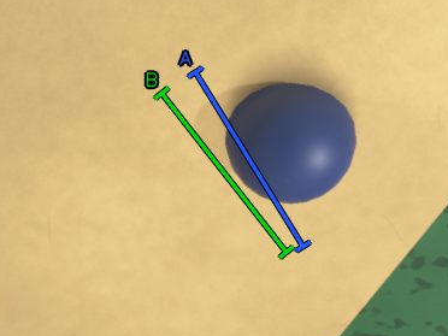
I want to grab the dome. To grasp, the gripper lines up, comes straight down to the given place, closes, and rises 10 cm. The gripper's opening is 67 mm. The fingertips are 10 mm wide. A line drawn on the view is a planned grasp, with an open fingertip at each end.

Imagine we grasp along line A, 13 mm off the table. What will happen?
It slips out of the fingers as they lift.
